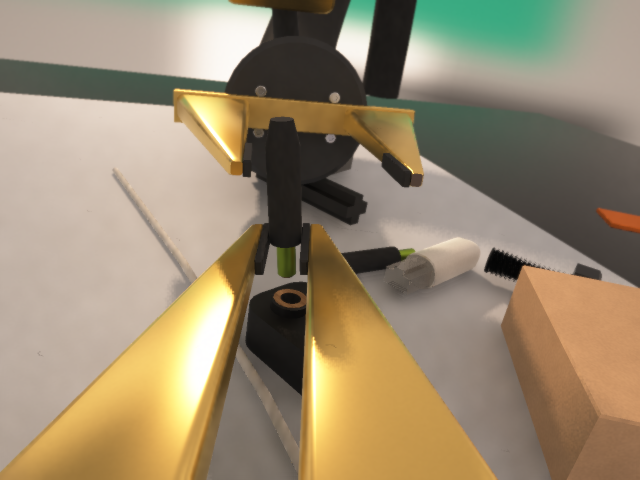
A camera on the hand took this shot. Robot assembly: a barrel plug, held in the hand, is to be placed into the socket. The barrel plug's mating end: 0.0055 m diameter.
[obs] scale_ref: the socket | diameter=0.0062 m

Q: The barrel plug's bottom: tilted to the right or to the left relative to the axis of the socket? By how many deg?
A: right, 9°

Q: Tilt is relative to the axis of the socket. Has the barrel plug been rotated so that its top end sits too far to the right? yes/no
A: no

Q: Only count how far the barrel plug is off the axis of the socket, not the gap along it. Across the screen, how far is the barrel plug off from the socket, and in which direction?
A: 2.1 mm to the left

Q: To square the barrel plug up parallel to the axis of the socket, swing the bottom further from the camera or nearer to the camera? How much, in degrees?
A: 0°

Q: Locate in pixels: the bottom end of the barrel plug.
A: [286, 274]

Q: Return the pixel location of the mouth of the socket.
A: [290, 298]

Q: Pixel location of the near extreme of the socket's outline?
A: [289, 303]

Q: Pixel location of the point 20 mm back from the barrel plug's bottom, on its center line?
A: [284, 211]

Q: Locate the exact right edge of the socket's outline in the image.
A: [300, 299]

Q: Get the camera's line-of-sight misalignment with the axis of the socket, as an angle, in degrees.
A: 58°

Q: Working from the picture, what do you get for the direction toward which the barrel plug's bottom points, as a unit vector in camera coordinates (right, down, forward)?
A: [0.00, 0.91, 0.42]

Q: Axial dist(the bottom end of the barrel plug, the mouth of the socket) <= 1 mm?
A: no

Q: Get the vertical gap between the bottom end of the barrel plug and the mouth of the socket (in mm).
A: 7.8 mm

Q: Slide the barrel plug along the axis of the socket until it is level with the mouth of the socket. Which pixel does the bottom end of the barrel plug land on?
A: [283, 297]

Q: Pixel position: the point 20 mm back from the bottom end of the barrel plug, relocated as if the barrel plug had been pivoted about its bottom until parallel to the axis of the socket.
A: [295, 212]
